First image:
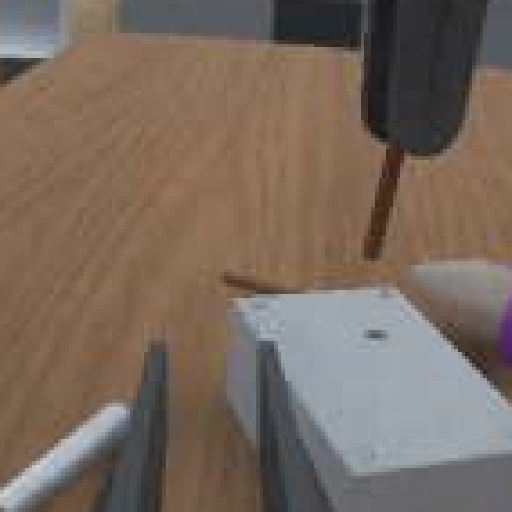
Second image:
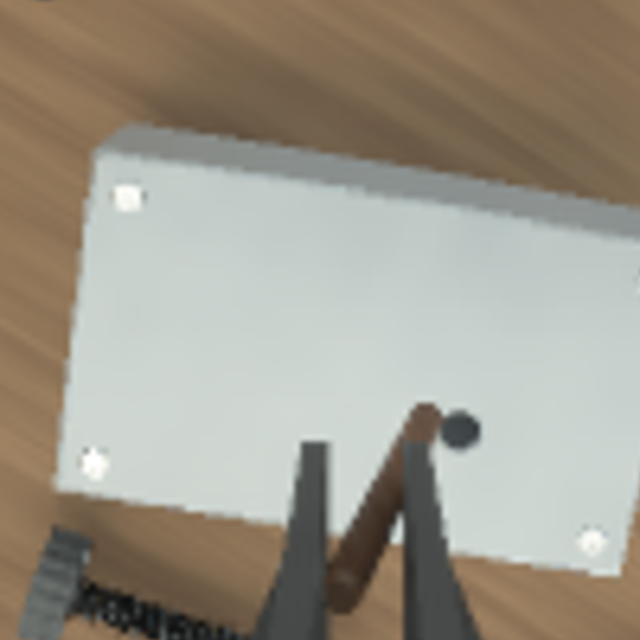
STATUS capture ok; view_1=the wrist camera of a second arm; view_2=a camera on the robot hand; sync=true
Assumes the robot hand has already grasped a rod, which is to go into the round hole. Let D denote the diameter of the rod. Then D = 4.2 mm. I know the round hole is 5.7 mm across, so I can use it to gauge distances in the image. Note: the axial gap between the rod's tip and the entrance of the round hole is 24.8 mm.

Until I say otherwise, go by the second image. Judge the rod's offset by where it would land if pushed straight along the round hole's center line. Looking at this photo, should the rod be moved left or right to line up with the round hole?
It should be moved right.
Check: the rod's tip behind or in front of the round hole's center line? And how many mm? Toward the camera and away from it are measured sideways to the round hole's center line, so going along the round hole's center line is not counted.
In front, 10.6 mm
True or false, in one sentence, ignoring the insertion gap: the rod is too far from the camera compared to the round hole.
False, it is not too far from the camera.
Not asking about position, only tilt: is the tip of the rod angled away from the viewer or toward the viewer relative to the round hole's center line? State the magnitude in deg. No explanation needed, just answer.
Away, 2.7°
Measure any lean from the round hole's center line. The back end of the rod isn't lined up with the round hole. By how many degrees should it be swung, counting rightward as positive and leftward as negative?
+9.7°
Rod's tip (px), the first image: (370, 257)
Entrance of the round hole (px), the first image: (377, 334)
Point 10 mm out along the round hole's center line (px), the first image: (382, 299)
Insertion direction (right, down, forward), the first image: [-0.05, 0.87, 0.49]
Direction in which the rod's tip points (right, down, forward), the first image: [-0.11, 0.77, 0.63]
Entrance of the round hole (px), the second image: (460, 431)
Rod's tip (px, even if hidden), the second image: (427, 416)
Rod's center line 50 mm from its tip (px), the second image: (352, 567)
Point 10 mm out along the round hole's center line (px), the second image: (464, 454)
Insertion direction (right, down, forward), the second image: [0.00, -0.34, 0.94]
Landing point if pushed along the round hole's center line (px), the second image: (420, 363)
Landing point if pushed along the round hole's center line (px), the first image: (357, 350)
